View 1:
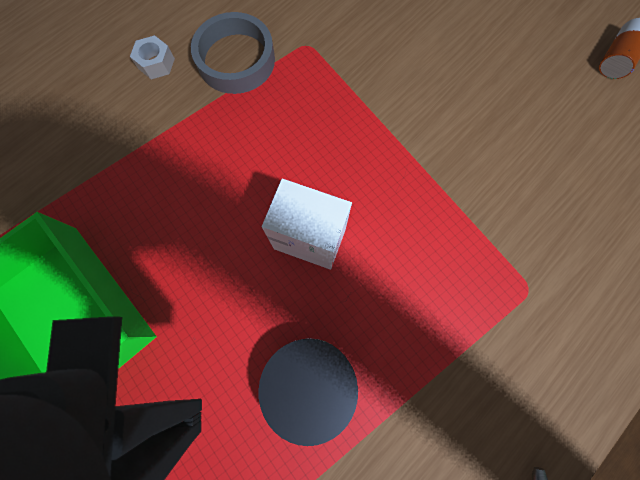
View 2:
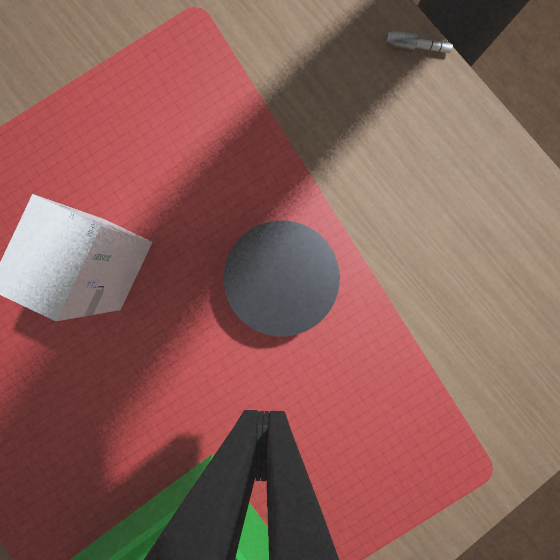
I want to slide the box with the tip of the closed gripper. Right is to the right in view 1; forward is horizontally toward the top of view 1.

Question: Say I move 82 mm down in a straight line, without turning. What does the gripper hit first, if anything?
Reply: Nothing
